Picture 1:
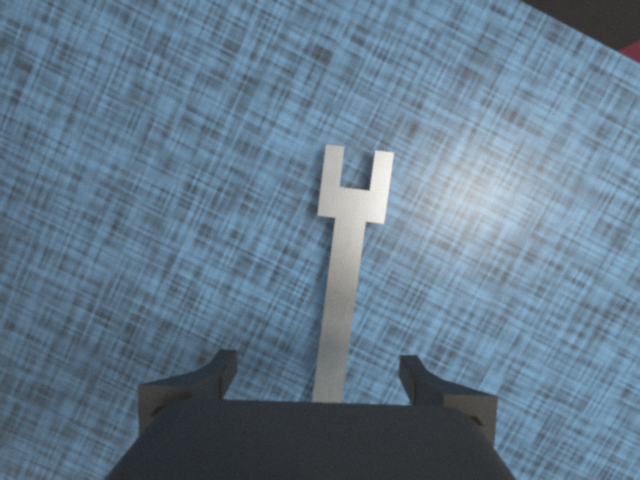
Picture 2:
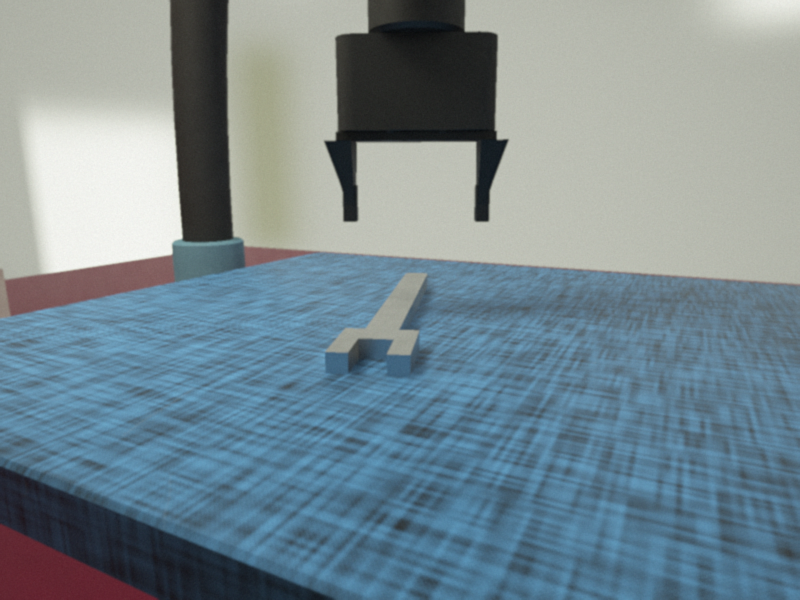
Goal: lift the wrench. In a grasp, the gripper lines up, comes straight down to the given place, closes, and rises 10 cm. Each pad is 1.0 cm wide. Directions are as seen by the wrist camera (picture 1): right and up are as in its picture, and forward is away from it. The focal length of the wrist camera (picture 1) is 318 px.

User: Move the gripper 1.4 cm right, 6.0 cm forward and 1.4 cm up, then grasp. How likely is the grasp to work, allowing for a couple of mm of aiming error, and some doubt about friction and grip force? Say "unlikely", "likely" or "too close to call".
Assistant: likely

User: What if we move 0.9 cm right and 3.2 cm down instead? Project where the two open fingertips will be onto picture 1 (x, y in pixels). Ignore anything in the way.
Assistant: [256, 425] and [417, 430]
